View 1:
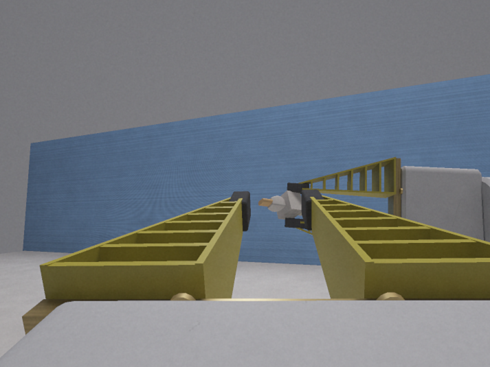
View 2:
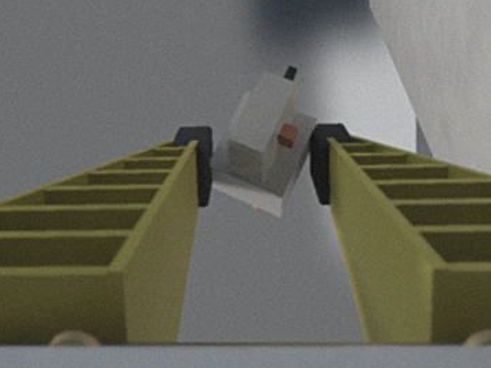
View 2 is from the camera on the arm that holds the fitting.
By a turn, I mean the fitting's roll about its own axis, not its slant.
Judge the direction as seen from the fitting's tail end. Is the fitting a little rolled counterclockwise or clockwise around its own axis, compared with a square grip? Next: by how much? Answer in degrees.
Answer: 25.8 degrees clockwise
